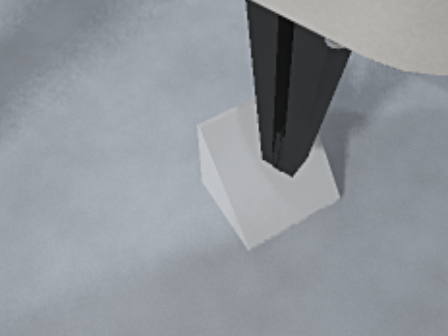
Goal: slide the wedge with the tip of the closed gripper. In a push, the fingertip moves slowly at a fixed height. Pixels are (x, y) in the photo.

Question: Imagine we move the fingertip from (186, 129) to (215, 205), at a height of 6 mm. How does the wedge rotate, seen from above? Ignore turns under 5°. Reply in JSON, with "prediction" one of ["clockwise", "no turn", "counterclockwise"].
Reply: {"prediction": "counterclockwise"}
